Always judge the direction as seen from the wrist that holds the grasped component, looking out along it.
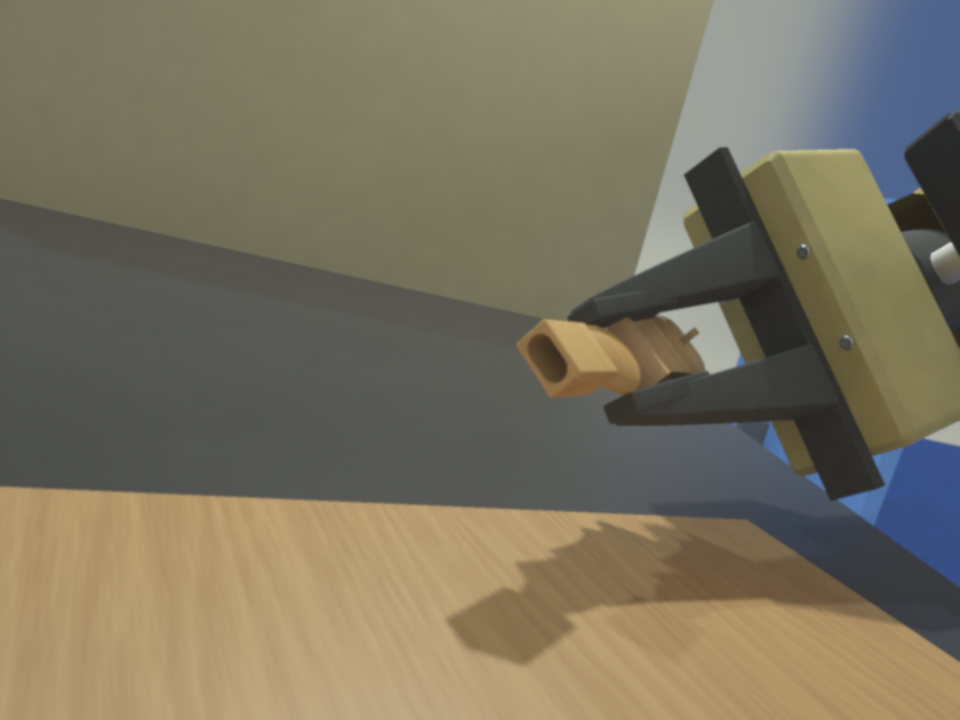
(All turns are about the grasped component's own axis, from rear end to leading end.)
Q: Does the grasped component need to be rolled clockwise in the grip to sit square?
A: no
